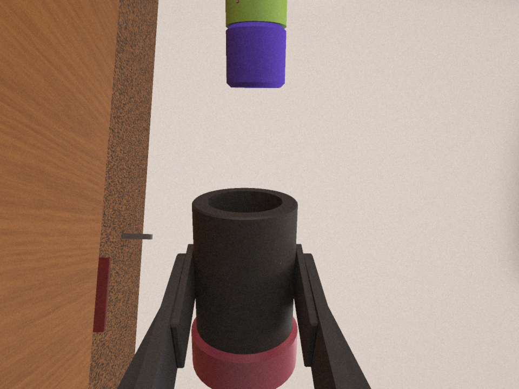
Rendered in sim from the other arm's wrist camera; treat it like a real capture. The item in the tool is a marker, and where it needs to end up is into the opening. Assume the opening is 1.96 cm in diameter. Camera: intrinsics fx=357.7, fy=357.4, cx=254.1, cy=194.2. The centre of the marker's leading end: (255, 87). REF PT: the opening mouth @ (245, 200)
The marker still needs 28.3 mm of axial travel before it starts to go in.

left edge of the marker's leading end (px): (230, 87)
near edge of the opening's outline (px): (244, 212)
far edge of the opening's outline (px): (245, 190)
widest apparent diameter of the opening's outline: 75 px
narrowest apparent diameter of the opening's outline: 22 px
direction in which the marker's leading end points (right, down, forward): [-0.01, 0.96, 0.27]
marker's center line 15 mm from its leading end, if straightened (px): (256, 19)
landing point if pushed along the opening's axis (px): (254, 200)
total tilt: 0°
